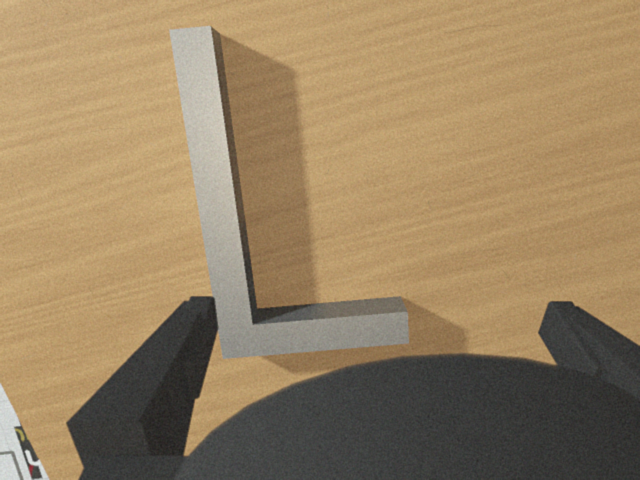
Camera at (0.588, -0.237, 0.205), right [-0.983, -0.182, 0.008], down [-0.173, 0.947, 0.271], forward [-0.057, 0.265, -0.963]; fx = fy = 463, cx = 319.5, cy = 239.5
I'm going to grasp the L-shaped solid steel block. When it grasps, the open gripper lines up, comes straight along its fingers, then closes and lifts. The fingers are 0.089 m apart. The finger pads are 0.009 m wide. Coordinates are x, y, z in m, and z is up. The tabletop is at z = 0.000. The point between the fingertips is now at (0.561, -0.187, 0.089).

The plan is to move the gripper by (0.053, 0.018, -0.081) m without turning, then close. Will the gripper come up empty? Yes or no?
No
